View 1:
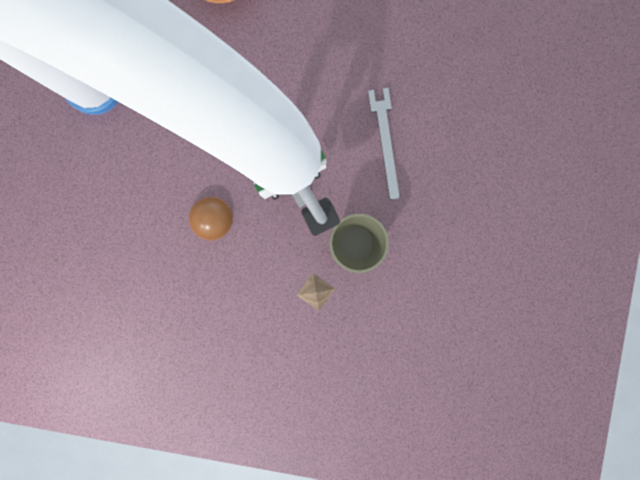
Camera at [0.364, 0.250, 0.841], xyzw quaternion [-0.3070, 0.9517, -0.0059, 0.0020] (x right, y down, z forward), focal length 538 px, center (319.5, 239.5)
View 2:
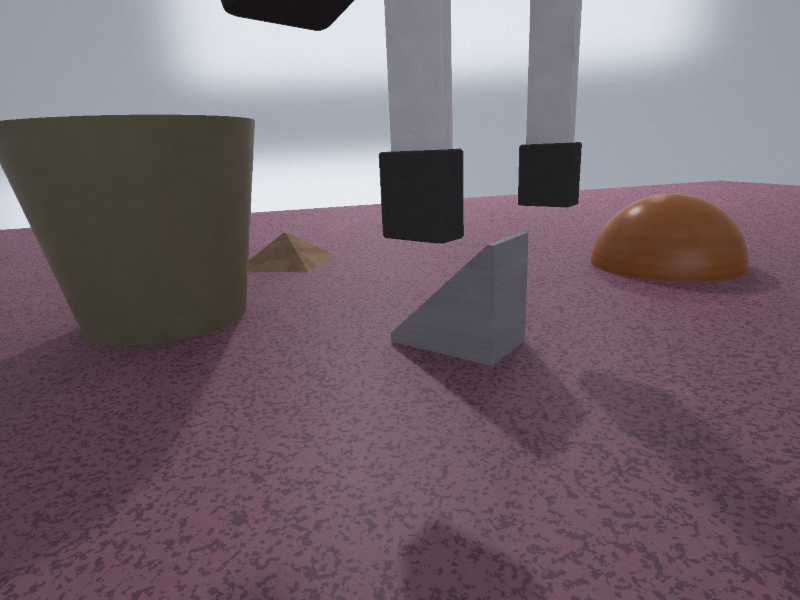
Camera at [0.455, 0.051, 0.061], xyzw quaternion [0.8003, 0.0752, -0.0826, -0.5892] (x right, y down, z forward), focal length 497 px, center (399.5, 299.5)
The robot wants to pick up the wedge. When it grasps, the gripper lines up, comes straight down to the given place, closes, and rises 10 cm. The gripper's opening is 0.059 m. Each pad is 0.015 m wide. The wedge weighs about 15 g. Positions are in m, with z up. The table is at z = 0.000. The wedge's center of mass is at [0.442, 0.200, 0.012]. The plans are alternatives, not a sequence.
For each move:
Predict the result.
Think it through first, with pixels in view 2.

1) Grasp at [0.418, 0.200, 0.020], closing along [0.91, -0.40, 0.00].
Open fingertips: [328, 272] and [477, 295]
Their height above the table: 0.020 m
Way in: a finger hits the wedge at [504, 239].
Answer: A finger hits the wedge on the way in.

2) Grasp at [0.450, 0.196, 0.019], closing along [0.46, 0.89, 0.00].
Open fingertips: [436, 316] and [538, 268]
Their height above the table: 0.019 m
Way in: clear.
The fingers overlap it by 0.016 m from their tips.
Width at the pads: 0.022 m
Once gripped, the pads press on it head-on.
Weight: about 15 g
Center of mass: [471, 307], 0.009 m horizontally from the middle of where it's gripped
The pads can hold that.
Answer: It's held firmly, and lifts cleanly.

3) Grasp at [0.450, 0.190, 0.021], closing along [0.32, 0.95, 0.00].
Open fingertips: [451, 321] and [528, 266]
Their height above the table: 0.021 m
Way in: clear.
The fingers overlap it by 0.014 m from their tips.
Width at the pads: 0.023 m
Once gripped, the pads press on it head-on.
Weight: about 15 g
Center of mass: [471, 307], 0.010 m horizontally from the middle of where it's gripped
The pads can hold that.
Answer: It's held firmly, and lifts cleanly.
